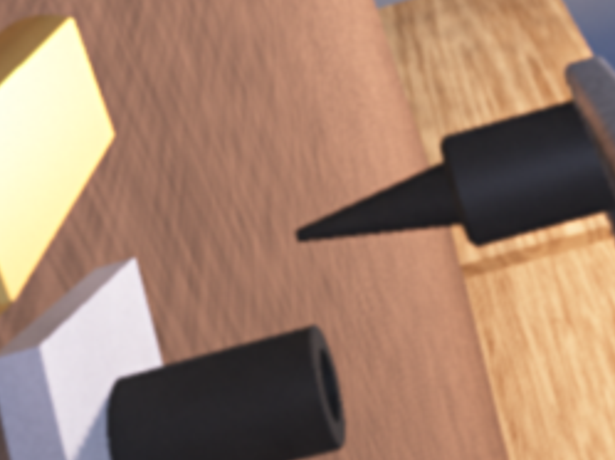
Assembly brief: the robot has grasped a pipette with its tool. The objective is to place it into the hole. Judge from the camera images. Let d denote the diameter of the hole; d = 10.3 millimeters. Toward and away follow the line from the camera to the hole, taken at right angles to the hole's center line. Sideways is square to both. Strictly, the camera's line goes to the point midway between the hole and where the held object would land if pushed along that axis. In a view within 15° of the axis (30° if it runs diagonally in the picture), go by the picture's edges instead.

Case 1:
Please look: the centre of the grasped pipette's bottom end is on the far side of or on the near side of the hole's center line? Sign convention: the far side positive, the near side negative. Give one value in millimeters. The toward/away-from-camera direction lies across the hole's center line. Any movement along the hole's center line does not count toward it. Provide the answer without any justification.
-22
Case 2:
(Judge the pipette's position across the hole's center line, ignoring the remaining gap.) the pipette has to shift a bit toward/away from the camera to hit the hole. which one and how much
away, 22 mm
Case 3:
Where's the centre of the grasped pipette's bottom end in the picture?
[296, 236]
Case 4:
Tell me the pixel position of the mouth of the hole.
[329, 384]
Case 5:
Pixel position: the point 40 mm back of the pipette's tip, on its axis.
[574, 158]
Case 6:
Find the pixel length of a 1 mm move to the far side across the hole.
1.4
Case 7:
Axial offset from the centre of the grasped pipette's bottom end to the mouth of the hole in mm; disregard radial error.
4 mm
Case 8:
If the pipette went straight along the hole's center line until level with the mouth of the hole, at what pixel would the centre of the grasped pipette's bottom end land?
[266, 244]
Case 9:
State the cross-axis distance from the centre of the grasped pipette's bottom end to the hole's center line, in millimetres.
30 mm
